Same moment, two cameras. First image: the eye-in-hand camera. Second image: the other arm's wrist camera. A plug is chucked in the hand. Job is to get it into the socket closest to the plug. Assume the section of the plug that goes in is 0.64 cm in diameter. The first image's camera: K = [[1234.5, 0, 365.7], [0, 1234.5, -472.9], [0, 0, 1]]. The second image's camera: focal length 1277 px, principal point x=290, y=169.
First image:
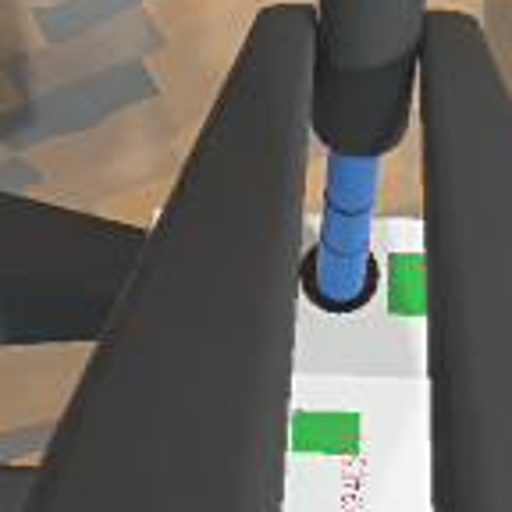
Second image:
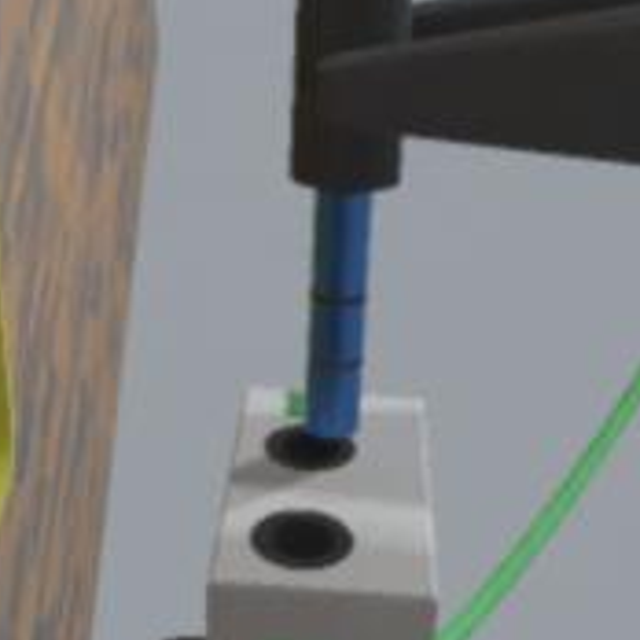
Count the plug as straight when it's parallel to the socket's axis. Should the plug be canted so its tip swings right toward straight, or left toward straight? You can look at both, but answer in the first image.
Right

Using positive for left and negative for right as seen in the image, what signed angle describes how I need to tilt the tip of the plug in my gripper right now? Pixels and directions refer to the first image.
-3°

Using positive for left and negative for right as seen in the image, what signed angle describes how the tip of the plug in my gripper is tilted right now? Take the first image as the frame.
3°

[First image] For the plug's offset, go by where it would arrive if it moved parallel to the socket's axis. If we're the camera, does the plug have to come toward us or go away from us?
away from us

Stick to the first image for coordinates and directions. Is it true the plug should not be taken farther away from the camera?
No
